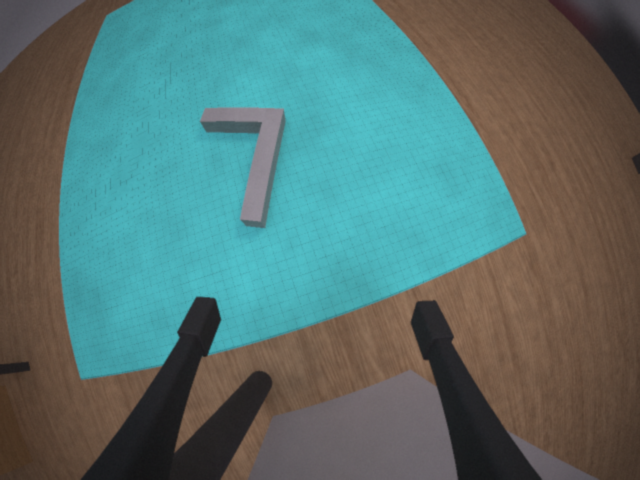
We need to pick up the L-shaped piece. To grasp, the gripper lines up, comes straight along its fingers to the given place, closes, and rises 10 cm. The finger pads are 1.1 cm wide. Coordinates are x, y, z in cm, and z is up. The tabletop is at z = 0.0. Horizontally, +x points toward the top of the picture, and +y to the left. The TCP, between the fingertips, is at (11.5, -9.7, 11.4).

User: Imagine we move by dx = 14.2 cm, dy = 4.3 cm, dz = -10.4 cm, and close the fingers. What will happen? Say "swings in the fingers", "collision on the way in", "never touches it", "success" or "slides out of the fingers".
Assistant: success
